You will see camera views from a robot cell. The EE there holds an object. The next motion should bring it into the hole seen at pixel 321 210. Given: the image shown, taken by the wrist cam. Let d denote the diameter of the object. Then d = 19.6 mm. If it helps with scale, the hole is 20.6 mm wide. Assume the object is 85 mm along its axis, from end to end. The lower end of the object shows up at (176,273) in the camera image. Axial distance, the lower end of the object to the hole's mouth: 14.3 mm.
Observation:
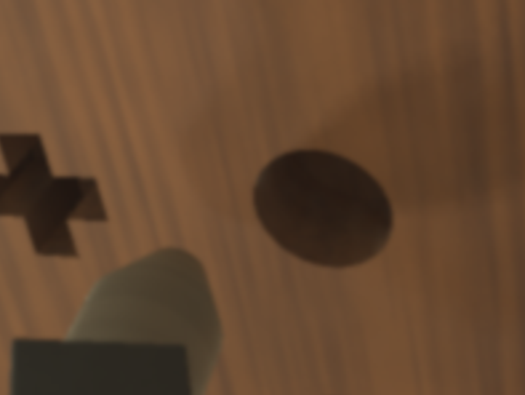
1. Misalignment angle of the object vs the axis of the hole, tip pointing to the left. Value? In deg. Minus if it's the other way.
+6

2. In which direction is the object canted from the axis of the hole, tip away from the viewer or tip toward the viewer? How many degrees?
Away, 4 deg

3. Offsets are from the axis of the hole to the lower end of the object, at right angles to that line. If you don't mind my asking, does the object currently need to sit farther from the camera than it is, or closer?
closer

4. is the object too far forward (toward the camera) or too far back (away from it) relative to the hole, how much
too far back, 12 mm

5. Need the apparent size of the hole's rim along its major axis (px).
146 px

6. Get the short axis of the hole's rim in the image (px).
111 px

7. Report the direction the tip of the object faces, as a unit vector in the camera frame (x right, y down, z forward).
[0.34, -0.57, 0.75]

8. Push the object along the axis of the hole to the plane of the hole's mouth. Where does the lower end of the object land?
(212,216)

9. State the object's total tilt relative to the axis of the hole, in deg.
7 deg
